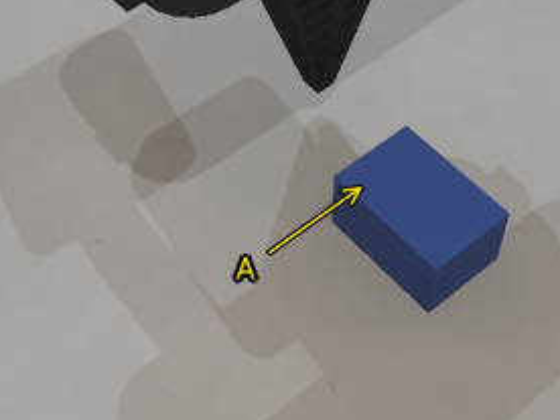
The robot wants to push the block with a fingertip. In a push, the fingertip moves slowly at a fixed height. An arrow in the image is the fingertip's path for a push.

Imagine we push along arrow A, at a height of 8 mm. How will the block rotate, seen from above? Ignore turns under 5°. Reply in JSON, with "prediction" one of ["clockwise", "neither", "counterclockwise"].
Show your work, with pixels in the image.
The push goes from [269, 252] to [360, 188].
In the image, it goes mostly right.
The center of mass is at [417, 217].
The push's line passes above the center of mass.
Pushing right, above the center of mass, turns it clockwise.
Answer: {"prediction": "clockwise"}
